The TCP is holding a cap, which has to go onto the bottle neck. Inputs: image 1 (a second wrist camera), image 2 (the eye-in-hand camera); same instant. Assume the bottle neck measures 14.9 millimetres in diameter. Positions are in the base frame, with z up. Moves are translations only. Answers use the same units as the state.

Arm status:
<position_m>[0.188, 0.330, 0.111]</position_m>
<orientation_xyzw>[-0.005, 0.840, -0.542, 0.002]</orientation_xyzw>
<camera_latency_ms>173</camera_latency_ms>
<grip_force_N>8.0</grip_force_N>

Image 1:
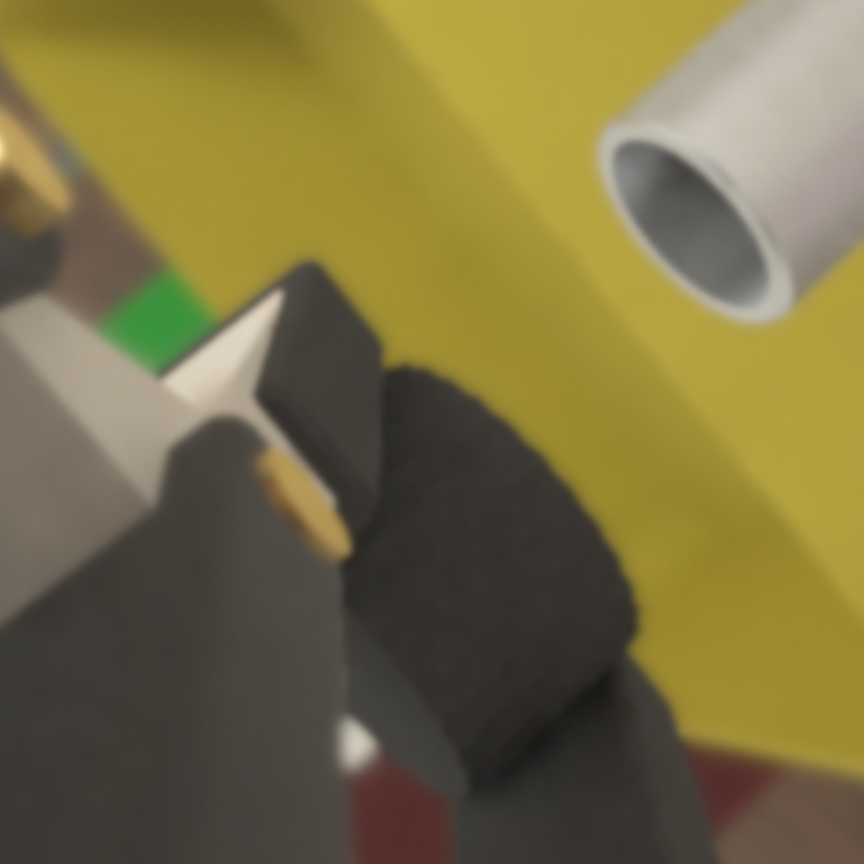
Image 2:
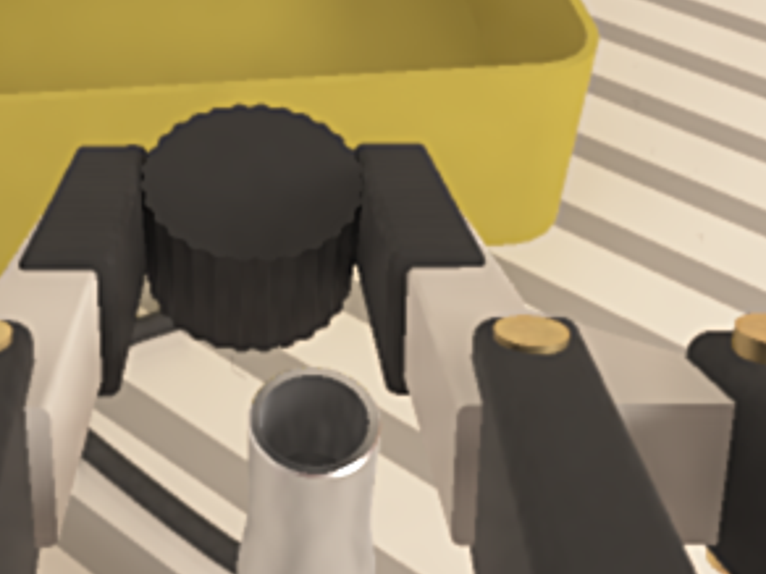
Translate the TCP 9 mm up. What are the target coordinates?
[0.188, 0.330, 0.120]
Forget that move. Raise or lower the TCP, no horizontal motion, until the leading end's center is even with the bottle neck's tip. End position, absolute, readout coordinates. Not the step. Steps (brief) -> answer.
Now at [0.188, 0.330, 0.111]
Move by [0.000, 0.000, -0.017]
x: 0.188 + 0.000 = 0.188
y: 0.330 + 0.000 = 0.330
z: 0.111 - 0.017 = 0.094
=> [0.188, 0.330, 0.094]
